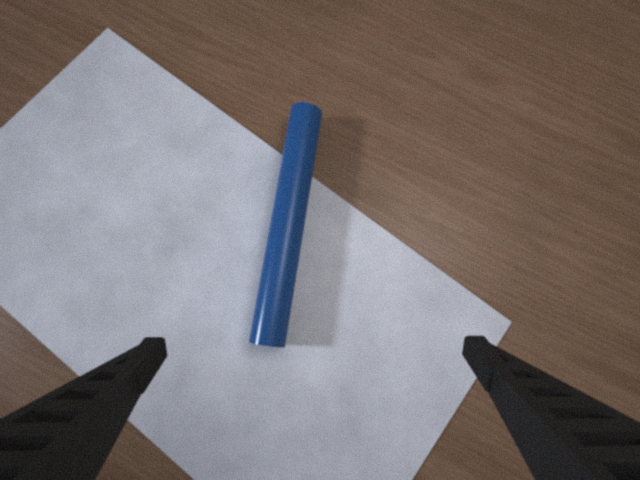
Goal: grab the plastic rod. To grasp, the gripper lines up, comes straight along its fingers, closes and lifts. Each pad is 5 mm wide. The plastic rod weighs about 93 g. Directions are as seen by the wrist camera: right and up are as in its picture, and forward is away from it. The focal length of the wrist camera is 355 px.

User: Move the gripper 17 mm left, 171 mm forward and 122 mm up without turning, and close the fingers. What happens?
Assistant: It's held firmly, and lifts cleanly.

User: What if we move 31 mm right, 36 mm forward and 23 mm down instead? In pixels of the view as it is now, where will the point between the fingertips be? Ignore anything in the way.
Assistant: (390, 374)

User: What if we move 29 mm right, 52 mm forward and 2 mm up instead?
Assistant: (378, 308)

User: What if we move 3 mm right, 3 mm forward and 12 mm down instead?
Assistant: (323, 379)

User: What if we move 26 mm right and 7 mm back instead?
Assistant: (400, 352)
